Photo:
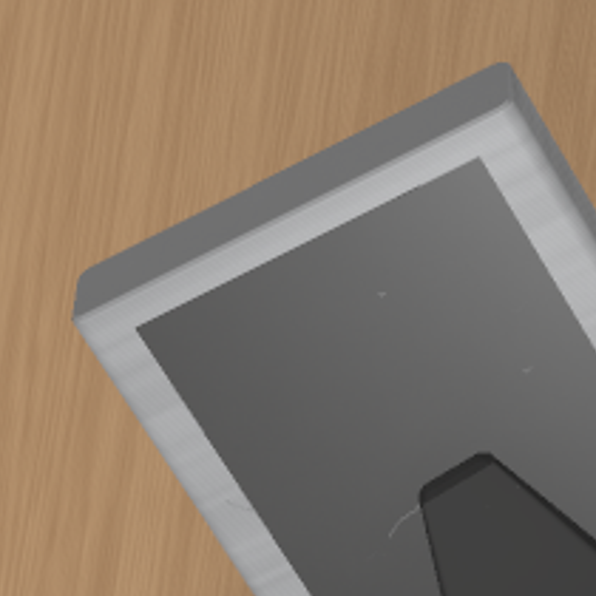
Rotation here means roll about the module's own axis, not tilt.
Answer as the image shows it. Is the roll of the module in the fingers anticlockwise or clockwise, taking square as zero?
Clockwise
